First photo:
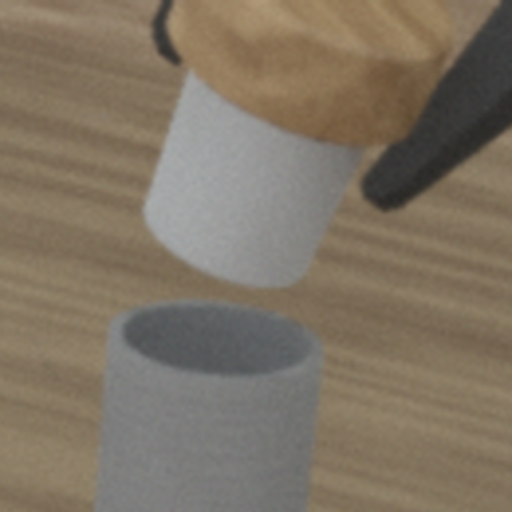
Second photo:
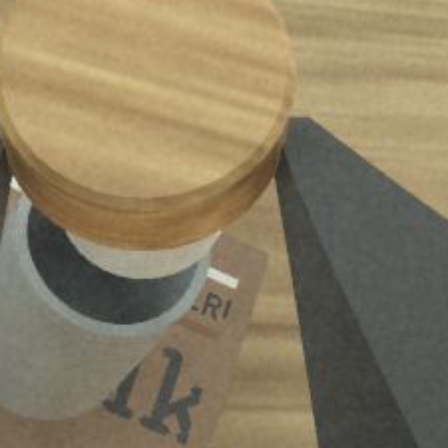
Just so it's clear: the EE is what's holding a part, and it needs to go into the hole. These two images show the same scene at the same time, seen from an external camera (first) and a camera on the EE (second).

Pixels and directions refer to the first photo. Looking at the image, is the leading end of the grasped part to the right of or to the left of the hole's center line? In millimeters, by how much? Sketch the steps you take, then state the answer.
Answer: Tip at [225, 237], hole at [216, 339]
Gap along the axis ≈ 13.3 mm
Pushed straight in, it lands at [216, 339]
Its miss has a component of 0.4 px right
Scale that way ≈ 7.99 px/mm
Offset = 0.4 / 7.99 = 0.1 mm
Final answer: 0.1 mm right
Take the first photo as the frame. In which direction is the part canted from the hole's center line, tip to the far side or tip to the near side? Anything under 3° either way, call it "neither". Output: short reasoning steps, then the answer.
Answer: If it were straight, the part would be seen about 71° from end-on
It's seen about 64° from end-on
Its tail end leans 71 - 64 = 7° to the near side, so its tip points to the far side
Final answer: Far side
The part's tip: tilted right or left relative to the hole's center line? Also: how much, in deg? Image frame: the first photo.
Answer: 16° left
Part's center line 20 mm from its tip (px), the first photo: [282, 98]
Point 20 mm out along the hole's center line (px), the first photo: [230, 185]
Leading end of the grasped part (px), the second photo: [143, 198]
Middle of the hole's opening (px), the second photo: [114, 238]
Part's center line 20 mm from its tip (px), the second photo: [143, 131]
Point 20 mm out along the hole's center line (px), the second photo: [160, 176]
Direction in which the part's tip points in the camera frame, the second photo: [0.00, 0.48, 0.88]
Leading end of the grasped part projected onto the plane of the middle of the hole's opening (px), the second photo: [113, 238]
